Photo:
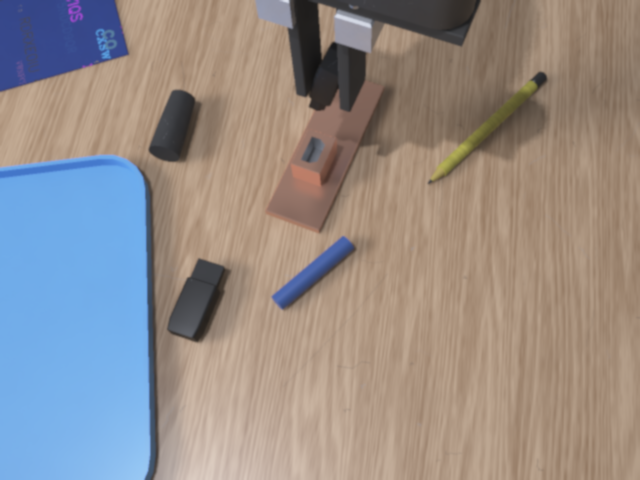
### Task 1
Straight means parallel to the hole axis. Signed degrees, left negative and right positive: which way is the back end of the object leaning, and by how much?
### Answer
+12°
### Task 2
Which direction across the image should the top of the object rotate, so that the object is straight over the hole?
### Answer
Left
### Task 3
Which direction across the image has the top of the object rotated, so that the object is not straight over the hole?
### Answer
Right
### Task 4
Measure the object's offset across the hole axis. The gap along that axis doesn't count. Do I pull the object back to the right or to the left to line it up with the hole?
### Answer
left
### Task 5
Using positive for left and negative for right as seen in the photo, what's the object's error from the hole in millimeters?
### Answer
-7 mm
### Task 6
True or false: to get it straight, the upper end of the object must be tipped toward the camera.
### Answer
False
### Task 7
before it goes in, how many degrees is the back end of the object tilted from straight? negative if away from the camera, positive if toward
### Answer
+9°
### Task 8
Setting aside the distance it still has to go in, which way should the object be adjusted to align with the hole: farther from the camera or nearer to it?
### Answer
Nearer
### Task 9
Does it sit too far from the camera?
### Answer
Yes.
